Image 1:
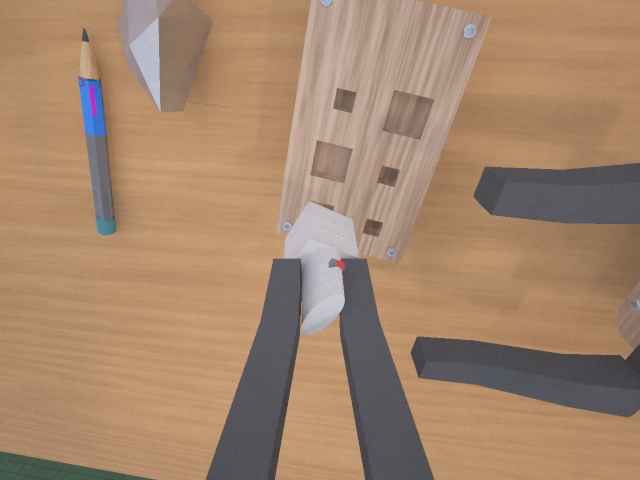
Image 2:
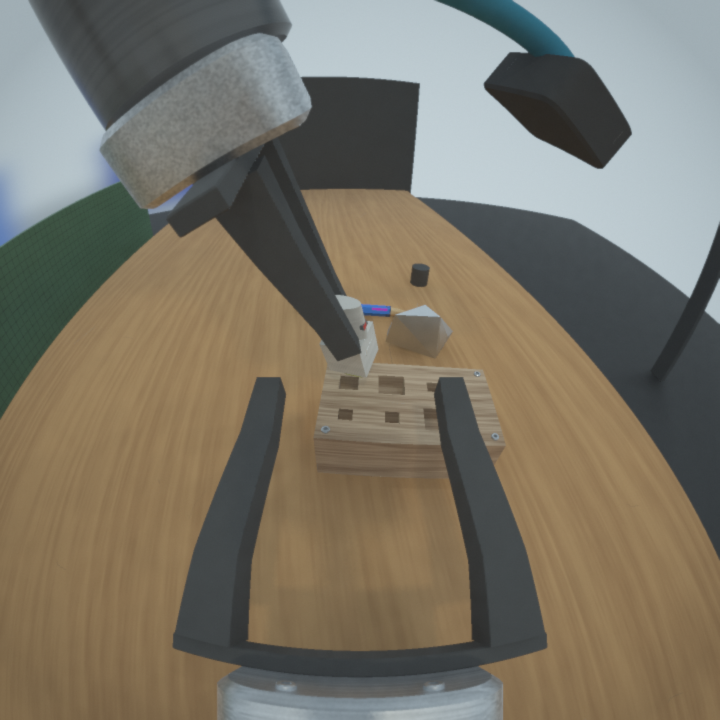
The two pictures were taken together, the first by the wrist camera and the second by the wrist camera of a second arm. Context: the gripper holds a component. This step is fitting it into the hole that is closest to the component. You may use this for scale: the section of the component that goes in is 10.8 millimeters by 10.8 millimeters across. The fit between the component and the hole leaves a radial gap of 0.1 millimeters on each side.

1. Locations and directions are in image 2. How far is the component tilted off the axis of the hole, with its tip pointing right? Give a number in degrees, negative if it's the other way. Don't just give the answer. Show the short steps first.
Tip at (357, 368)
10 mm back along its center line: (353, 357)
If it were straight, that would be at (357, 354)
The difference has a component of 3.8 px left
At about 1.84 px/mm, that's 3.8 / 1.84 = 2.1 mm
Its tail end leans asin(2.1 / 10) = 12° that way, so its tip points right
=> 12
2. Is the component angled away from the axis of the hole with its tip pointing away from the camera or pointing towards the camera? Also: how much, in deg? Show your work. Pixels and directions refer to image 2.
Tip at (357, 368)
10 mm back along its center line: (353, 357)
If it were straight, that would be at (357, 354)
The difference has a component of 2.5 px towards the camera
At about 1.16 px/mm, that's 2.5 / 1.16 = 2.2 mm
Its tail end leans asin(2.2 / 10) = 13° that way, so its tip points away from the camera
=> Away, 13 degrees
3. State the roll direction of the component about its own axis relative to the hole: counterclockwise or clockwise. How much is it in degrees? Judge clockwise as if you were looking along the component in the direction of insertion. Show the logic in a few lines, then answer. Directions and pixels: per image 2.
Across its tip, its midline runs from (348, 366) to (365, 370)
Matched to the hole, that would run from (348, 369) to (366, 367)
So it's rolled about 18° clockwise
=> Clockwise, 18 degrees
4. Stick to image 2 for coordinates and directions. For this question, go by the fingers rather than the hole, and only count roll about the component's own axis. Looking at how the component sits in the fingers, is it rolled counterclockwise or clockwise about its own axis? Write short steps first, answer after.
Across its tip, its midline runs from (348, 366) to (365, 370)
Square in the fingers, that would run from (348, 370) to (365, 366)
So it's rolled about 29° clockwise
=> Clockwise
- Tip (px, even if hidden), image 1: (317, 216)
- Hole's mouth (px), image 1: (319, 214)
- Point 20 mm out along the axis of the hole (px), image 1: (311, 234)
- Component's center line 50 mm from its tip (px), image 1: (321, 311)
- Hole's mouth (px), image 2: (349, 382)
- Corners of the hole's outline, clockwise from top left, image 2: (340, 375), (358, 376), (357, 389), (338, 388)
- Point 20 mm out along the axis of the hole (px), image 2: (349, 355)
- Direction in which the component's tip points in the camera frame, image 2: [0.17, 0.60, 0.78]
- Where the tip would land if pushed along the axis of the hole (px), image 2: (356, 382)
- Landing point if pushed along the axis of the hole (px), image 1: (321, 206)
